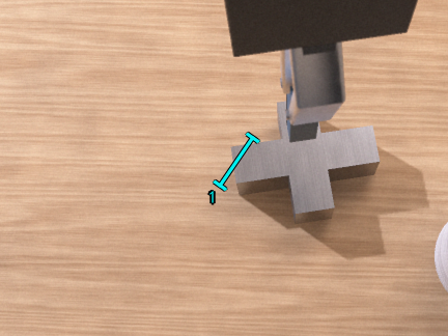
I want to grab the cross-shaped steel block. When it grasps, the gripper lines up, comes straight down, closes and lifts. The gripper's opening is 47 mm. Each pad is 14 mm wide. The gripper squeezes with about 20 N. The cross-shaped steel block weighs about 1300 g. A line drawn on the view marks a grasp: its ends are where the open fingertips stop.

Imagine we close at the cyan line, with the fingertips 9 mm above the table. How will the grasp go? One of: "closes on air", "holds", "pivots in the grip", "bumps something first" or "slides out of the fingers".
slides out of the fingers
